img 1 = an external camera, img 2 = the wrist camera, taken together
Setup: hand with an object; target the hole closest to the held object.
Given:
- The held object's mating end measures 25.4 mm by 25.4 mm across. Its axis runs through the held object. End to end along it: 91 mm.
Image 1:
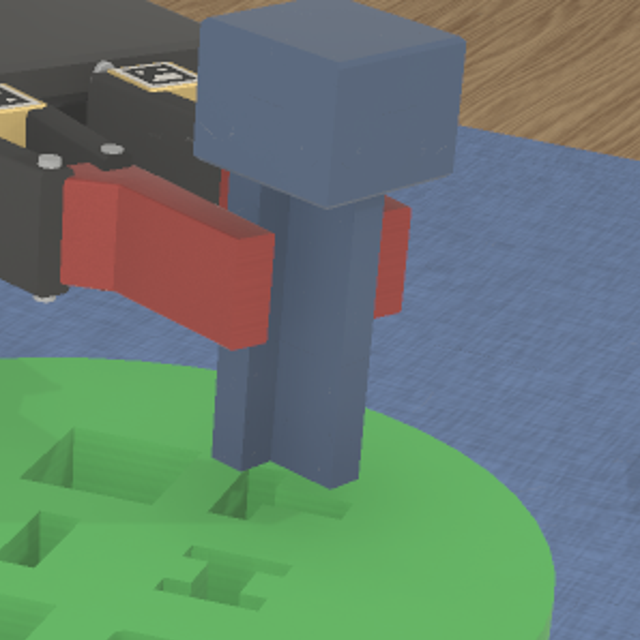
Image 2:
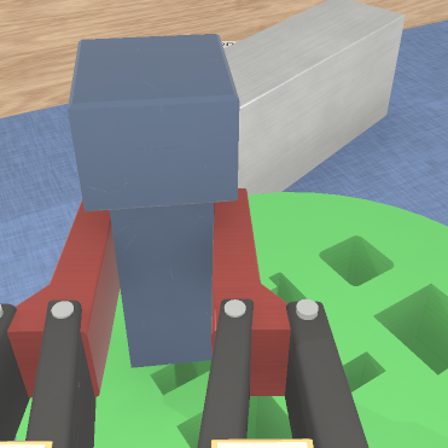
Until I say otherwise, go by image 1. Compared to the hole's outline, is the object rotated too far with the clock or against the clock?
with
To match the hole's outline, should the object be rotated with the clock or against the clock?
against
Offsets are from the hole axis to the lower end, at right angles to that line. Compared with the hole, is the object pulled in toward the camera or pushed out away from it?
Pushed out
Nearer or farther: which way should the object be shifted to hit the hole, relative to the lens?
Nearer
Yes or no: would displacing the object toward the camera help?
Yes
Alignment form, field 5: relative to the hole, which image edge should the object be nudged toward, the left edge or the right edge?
Left edge
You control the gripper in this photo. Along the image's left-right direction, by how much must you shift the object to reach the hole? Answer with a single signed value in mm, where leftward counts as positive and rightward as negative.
+1.8 mm
